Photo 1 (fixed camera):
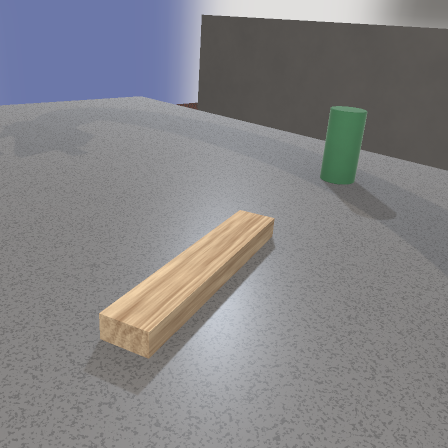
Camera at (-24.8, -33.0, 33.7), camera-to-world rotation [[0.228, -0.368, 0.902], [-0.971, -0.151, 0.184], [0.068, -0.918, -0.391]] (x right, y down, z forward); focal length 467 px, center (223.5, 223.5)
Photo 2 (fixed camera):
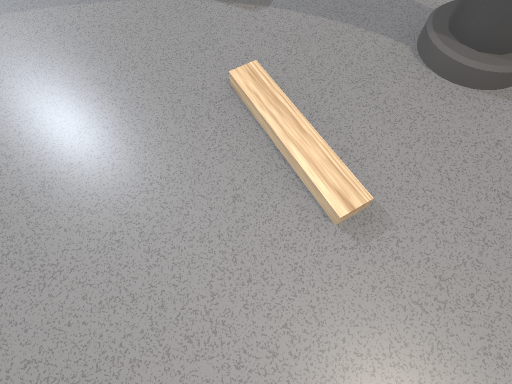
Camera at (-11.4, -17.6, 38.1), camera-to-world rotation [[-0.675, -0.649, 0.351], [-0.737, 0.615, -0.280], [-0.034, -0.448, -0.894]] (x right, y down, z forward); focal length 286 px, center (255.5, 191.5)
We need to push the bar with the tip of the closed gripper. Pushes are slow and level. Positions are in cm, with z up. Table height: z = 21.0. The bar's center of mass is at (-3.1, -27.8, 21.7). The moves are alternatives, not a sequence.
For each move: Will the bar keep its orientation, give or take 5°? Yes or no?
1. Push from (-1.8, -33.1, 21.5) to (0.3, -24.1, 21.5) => No
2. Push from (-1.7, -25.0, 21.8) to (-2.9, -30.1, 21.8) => No
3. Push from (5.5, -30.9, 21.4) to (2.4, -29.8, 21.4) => Yes
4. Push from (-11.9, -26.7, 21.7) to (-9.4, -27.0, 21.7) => Yes
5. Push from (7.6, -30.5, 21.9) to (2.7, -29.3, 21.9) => Yes
